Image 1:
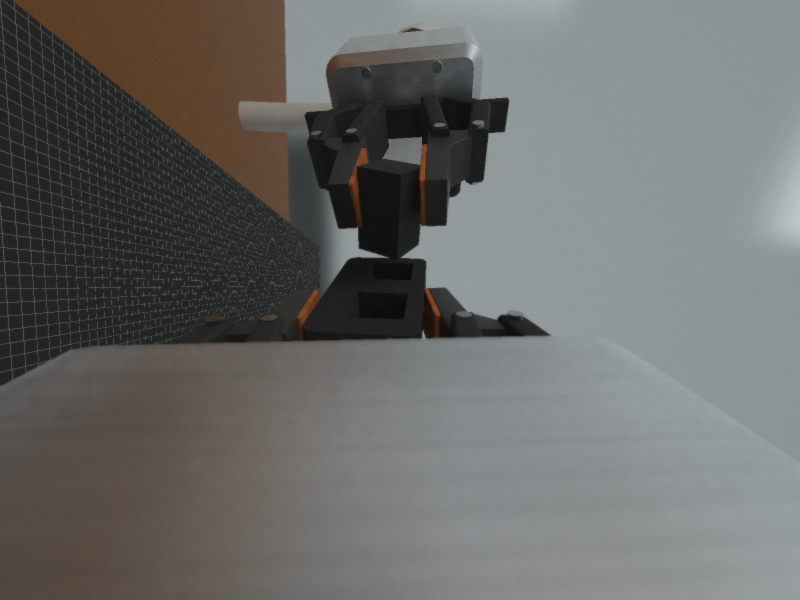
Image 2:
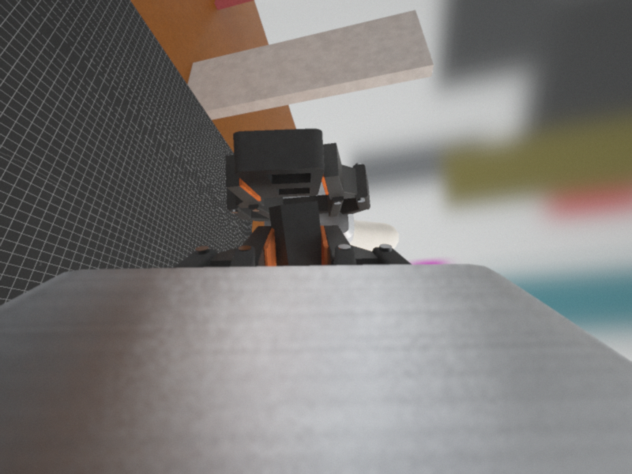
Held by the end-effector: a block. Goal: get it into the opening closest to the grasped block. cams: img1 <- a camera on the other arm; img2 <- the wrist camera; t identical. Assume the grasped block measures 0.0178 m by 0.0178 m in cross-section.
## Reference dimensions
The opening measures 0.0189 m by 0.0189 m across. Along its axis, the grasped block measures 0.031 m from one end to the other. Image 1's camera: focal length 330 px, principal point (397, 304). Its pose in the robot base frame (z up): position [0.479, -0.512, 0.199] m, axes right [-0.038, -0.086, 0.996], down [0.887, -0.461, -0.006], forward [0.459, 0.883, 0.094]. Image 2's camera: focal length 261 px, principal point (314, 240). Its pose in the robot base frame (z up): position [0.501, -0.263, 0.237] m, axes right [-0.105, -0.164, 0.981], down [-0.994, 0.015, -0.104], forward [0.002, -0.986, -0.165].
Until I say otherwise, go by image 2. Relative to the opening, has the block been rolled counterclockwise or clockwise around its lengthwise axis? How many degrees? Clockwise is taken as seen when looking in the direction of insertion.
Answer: Clockwise, 24°

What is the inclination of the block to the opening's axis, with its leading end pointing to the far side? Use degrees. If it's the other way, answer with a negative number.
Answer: -6

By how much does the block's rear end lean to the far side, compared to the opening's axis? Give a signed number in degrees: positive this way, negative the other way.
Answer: +6

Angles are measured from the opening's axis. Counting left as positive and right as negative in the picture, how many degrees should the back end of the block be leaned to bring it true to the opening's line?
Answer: 5°

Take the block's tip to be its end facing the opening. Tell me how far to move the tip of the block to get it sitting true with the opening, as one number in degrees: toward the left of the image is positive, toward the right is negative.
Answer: -5°

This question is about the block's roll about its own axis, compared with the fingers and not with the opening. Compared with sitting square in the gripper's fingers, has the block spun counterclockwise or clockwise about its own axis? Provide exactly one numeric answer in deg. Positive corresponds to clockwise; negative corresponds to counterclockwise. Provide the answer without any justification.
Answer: +25

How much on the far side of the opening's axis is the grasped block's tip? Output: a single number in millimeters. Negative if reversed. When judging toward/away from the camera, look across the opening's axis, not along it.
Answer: +2

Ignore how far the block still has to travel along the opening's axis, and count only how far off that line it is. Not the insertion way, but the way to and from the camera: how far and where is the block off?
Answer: 2 mm too far from the camera
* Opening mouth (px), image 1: (390, 270)
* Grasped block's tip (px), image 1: (389, 246)
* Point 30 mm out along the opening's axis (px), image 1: (388, 198)
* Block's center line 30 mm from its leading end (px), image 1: (391, 168)
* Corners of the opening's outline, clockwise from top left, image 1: (372, 262), (413, 263), (410, 280), (364, 278)
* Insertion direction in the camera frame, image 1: [0.02, 0.89, 0.46]
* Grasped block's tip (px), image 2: (292, 204)
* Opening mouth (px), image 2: (290, 179)
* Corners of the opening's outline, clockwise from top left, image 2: (266, 174), (311, 172), (310, 182), (272, 184)
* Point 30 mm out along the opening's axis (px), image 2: (293, 243)
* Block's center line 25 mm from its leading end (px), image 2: (298, 256)
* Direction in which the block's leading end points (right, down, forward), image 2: [-0.12, -0.99, -0.12]
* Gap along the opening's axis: 11 mm
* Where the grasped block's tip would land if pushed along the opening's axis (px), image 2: (290, 180)
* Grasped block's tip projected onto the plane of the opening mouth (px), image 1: (390, 272)

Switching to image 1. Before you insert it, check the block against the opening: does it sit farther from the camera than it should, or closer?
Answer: Closer

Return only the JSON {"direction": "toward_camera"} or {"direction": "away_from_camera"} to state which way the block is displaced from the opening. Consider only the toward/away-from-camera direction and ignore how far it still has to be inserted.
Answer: {"direction": "toward_camera"}

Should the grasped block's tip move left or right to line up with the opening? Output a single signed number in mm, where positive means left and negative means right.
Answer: 0

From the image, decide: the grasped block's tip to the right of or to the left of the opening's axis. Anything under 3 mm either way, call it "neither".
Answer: neither
